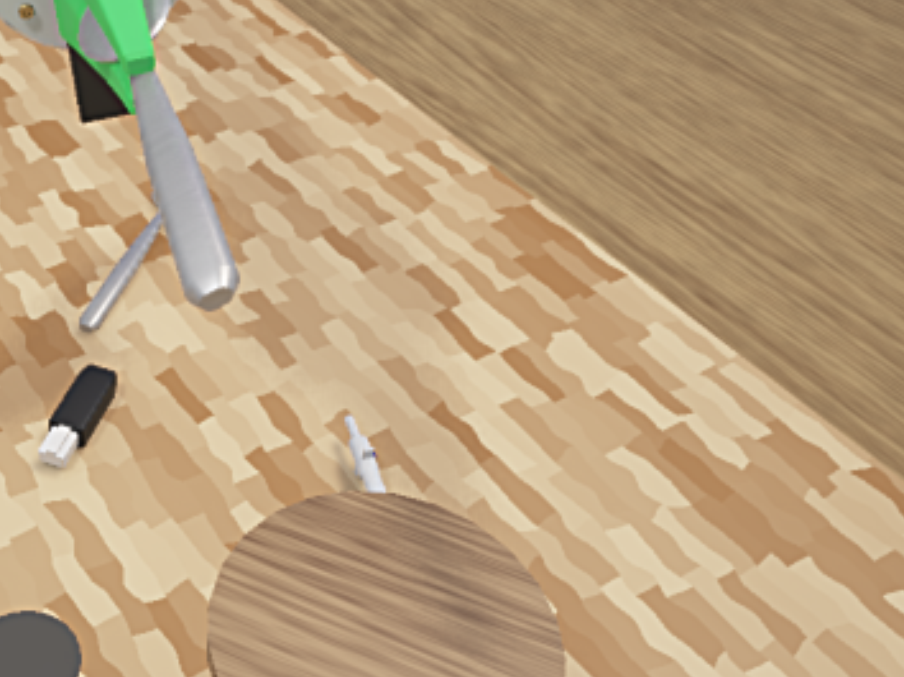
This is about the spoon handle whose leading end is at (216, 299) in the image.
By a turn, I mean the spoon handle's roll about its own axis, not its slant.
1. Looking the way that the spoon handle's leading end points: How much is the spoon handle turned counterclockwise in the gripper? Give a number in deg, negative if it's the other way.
-23
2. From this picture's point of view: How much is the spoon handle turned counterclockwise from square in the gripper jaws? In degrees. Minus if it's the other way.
23
